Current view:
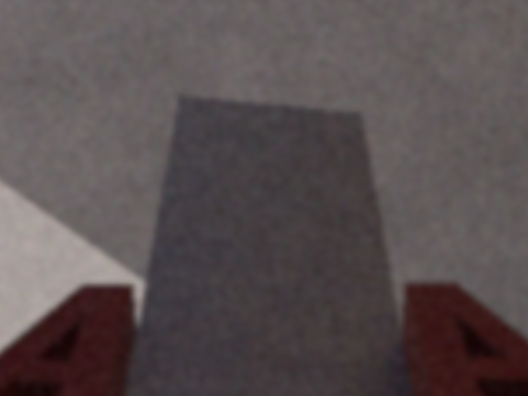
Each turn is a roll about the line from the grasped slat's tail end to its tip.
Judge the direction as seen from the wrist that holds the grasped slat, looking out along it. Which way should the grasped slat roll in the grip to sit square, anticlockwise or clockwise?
anticlockwise
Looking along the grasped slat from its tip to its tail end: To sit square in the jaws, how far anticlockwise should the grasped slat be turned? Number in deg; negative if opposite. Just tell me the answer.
-6
